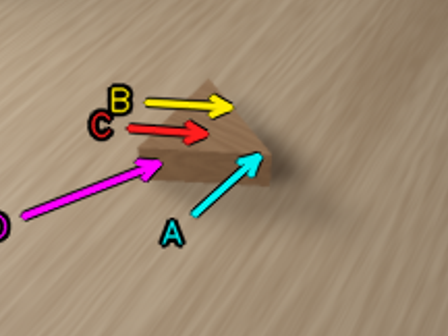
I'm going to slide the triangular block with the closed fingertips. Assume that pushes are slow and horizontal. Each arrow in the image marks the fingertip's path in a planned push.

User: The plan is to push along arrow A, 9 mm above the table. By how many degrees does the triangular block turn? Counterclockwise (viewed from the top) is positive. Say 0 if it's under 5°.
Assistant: 35
